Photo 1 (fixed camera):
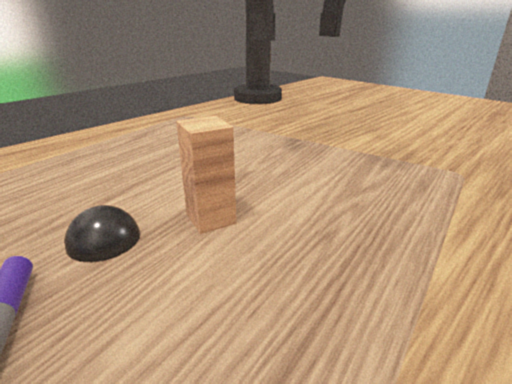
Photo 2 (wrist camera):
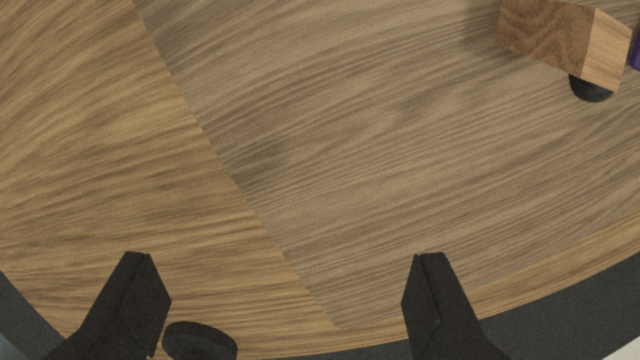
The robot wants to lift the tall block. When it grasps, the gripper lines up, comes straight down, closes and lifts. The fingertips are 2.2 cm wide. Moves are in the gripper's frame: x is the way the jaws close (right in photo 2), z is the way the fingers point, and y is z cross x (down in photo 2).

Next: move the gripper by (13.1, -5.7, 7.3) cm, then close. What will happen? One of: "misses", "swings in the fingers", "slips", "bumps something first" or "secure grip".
secure grip

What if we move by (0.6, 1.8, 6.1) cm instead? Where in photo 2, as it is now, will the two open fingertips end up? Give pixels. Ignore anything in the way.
(228, 206) and (382, 205)

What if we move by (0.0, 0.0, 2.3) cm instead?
(183, 230) and (391, 229)

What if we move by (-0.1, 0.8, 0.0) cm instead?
(167, 295) and (399, 298)

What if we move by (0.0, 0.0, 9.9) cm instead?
(229, 139) and (361, 137)
